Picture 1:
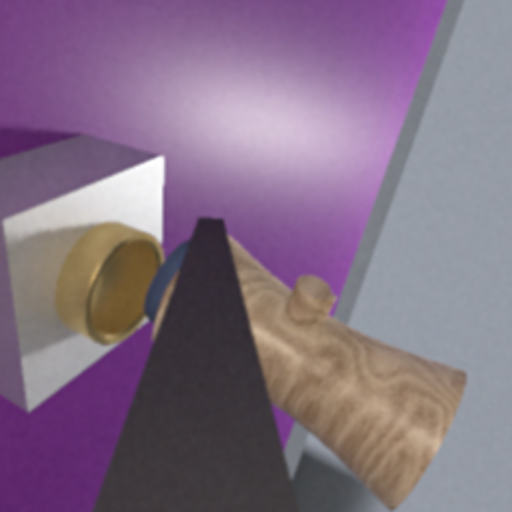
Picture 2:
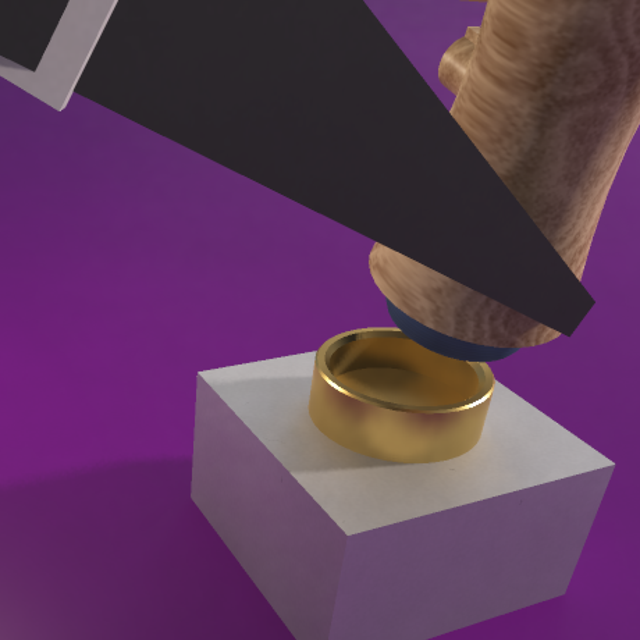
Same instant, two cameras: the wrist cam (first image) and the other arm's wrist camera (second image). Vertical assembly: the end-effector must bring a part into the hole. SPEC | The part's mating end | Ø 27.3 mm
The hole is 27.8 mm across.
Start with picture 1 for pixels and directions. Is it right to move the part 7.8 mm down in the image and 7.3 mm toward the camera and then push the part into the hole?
Not yet. Tilt the part's rear end 9 degrees up in the image and 9 degrees toward the camera, pivoting on its tip. Then make that move, and push it straight in.
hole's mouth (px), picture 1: [128, 289]
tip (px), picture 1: [173, 278]
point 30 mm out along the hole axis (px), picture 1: [219, 329]
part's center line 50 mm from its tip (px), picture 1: [327, 375]
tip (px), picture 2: [454, 317]
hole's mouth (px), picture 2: [404, 365]
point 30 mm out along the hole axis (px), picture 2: [437, 205]
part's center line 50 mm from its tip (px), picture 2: [576, 40]
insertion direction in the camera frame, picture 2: [-0.04, 0.80, 0.60]
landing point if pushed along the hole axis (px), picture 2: [445, 353]
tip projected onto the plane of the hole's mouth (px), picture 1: [152, 269]
